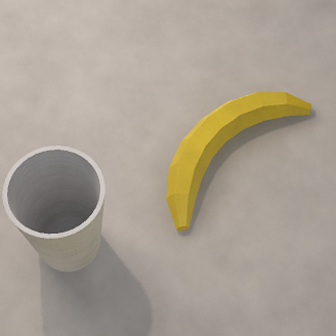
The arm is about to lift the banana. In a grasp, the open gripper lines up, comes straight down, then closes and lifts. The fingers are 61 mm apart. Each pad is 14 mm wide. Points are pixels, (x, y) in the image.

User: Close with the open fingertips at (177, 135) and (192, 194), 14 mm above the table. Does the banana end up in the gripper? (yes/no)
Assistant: no
